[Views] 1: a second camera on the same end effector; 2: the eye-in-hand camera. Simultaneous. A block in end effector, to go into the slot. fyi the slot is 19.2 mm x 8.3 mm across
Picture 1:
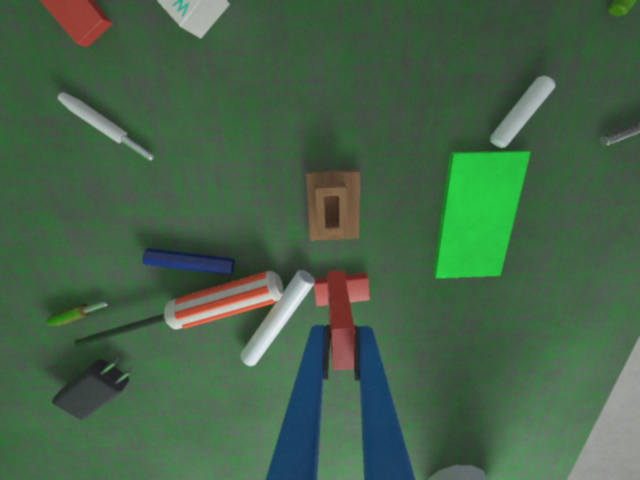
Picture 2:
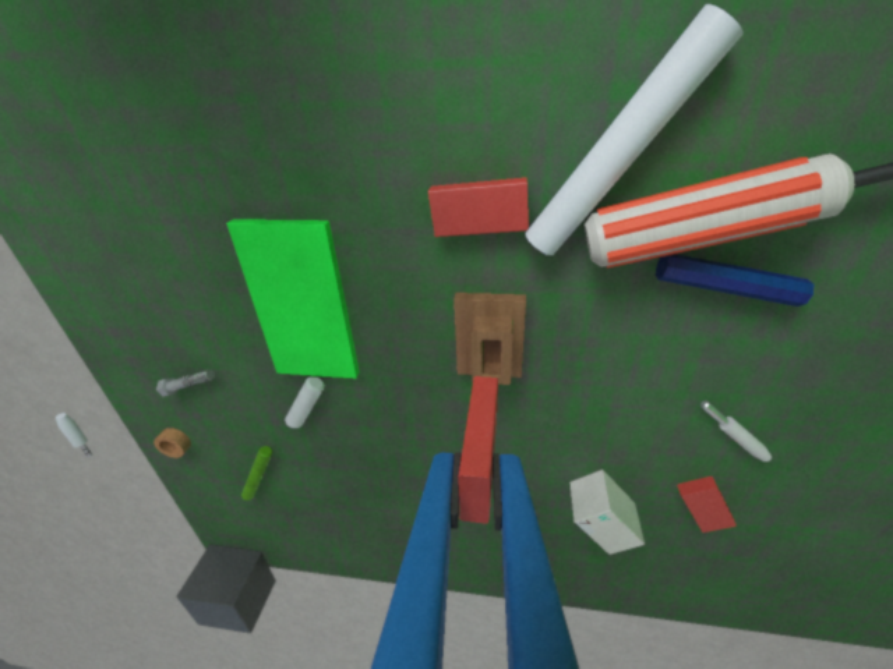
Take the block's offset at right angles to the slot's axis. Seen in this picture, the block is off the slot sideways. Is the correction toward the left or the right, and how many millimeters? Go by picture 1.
Toward the right, 3.0 mm

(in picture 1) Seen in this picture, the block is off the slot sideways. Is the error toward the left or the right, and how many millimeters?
Toward the left, 3.0 mm

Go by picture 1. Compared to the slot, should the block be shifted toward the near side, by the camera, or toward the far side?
Toward the near side, 19.5 mm.

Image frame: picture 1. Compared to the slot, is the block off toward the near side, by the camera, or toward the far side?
Toward the far side, 19.5 mm.
